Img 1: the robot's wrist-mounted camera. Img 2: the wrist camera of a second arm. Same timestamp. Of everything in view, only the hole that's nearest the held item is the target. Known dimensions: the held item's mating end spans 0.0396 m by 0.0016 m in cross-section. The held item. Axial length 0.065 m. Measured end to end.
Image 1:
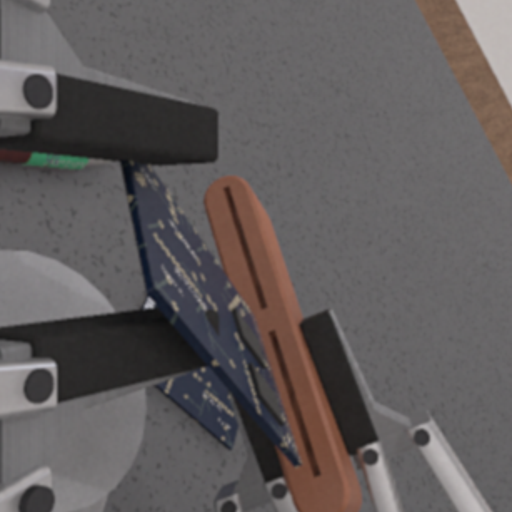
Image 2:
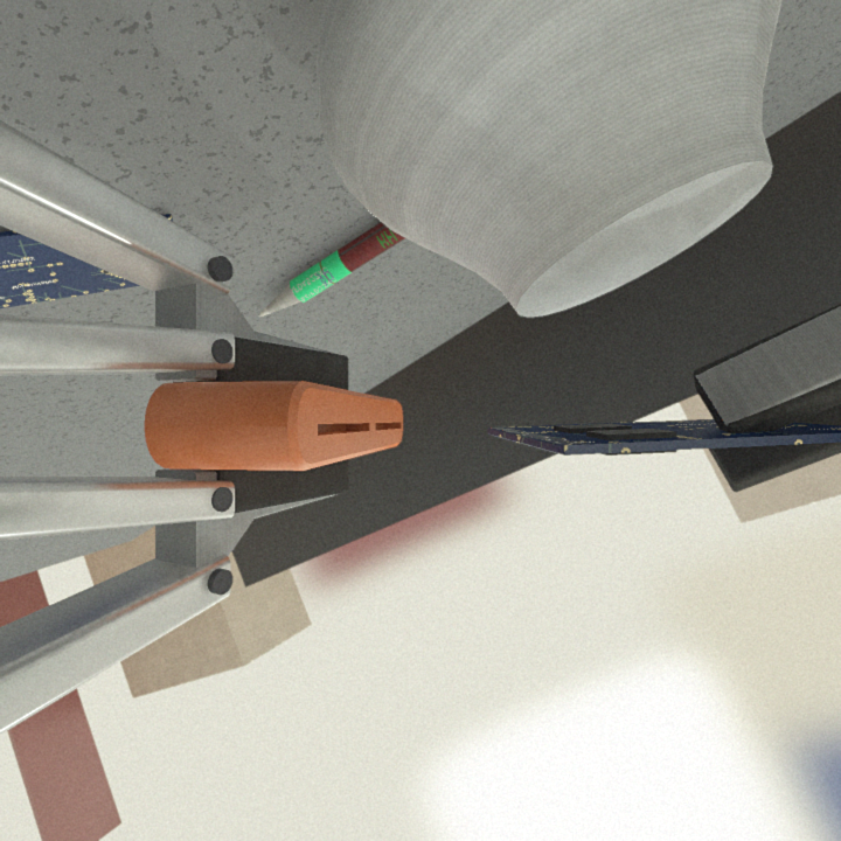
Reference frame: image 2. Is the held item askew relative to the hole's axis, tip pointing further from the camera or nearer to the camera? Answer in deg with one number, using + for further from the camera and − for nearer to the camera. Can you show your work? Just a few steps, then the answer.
If it were straight, the held item would be seen about 93° from end-on
It's seen about 111° from end-on
Its back end leans 111 - 93 = 18° further from the camera, so its tip points nearer to the camera
So: -18

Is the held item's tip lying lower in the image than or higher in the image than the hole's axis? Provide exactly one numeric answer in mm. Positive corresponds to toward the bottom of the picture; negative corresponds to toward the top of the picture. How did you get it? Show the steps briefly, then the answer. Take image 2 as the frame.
Tip at (518, 438), hole at (348, 428)
Gap along the axis ≈ 34.9 mm
Pushed straight in, it lands at (343, 438)
Its miss has a component of 10.1 px toward the bottom of the picture
Scale that way ≈ 4.87 px/mm
Offset = 10.1 / 4.87 = 2.1 mm
So: 2.1

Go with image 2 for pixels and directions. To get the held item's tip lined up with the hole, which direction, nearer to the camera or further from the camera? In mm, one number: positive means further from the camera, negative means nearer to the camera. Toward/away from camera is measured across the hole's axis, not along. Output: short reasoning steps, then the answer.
Image 2: tip at (518, 438), hole at (348, 428)
Image 1: tip at (273, 386), hole at (293, 400)
Let g be the gap along the axis, d the offset away from image 2's camera, and s the offset downward in image 2
s ≈ 2.1 mm
In image 2 it looks 32.7 mm out along the axis: 0.97 g + 0.26 d = 32.7
In image 1 it looks 5.3 mm out along the axis: 0.27 g + 0.8 d - 0.54 s = 5.3
Solving: g = 34.7 mm, d = -3.7 mm
So: 3.7

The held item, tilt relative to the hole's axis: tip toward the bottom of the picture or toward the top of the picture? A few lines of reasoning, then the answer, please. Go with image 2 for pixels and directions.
Tip at (518, 438)
50 mm back along its center line: (744, 429)
If it were straight, that would be at (797, 440)
The difference has a component of 10.5 px toward the top of the picture
At about 5.1 px/mm, that's 10.5 / 5.1 = 2.1 mm
Its back end leans asin(2.1 / 50) = 2° that way, so its tip points toward the bottom of the picture
So: down

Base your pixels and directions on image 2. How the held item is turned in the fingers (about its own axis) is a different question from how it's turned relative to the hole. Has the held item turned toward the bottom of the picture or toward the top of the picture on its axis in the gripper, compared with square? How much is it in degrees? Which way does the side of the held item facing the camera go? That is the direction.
32° down

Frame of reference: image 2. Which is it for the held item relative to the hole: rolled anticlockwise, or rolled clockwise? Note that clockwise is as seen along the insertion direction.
anticlockwise
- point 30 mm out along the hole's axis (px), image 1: (265, 378)
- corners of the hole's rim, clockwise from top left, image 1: (268, 332), (274, 329), (321, 475), (313, 477)
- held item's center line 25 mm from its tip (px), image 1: (229, 328)
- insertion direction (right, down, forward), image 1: [0.18, 0.36, 0.91]
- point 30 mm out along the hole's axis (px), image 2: (493, 428)
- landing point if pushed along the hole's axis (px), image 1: (305, 411)

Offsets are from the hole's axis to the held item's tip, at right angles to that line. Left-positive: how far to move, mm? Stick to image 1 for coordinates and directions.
3.1 mm

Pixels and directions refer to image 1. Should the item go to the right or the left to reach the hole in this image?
The left
